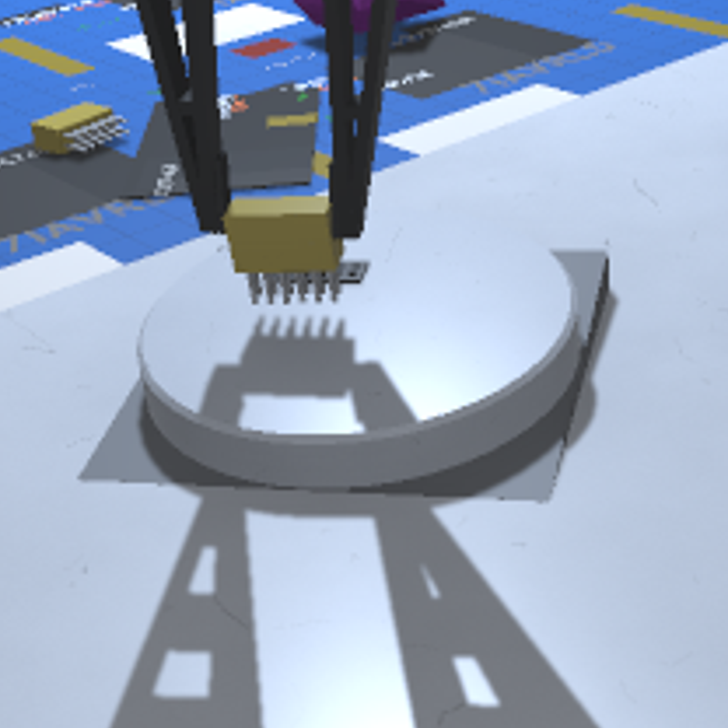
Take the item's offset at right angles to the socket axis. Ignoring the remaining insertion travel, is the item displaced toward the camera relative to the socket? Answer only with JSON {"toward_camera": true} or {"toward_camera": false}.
{"toward_camera": true}
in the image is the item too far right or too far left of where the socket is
too far left
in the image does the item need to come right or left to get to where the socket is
right
